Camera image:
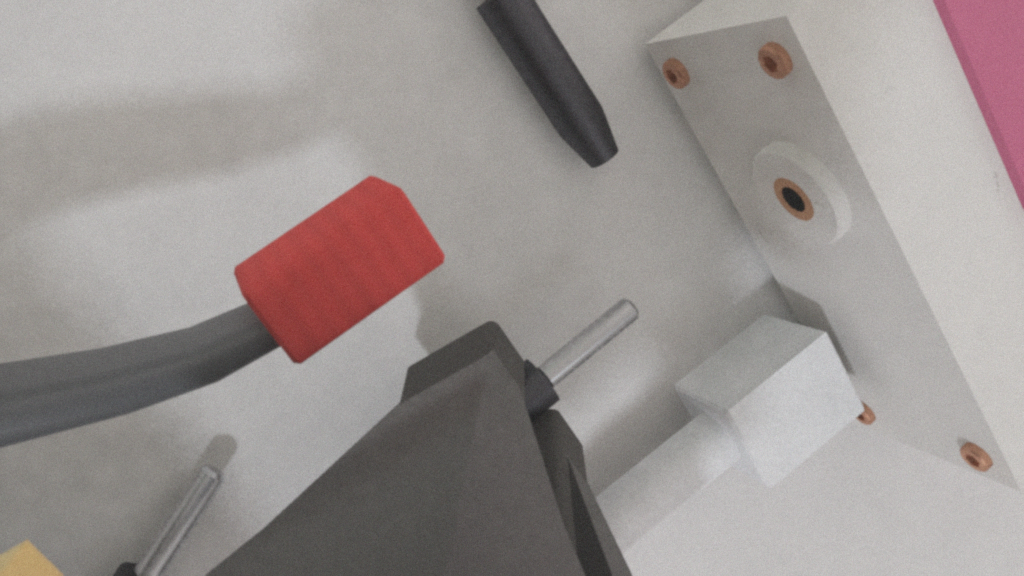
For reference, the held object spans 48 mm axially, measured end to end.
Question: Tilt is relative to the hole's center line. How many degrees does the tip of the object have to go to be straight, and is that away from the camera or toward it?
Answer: 2°, away from the camera

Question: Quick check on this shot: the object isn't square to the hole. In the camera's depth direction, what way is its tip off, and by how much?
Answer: Toward the camera, 2°

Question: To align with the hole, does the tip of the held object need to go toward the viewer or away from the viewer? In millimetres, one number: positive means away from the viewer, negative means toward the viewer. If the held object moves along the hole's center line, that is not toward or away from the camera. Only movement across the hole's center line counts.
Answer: -11.6

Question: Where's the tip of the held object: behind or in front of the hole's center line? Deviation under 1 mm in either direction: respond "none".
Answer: Behind

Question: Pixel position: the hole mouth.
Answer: (793, 199)

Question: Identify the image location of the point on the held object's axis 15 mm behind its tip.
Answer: (558, 367)

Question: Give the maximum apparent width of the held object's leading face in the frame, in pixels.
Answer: 18 px

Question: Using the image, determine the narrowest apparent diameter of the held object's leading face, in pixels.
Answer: 4 px

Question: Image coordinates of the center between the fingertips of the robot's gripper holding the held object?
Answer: (496, 409)

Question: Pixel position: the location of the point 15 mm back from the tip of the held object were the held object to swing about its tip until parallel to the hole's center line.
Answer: (558, 366)

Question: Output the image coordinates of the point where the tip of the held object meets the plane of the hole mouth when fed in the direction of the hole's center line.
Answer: (754, 207)

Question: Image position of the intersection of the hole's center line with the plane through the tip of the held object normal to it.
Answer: (662, 306)
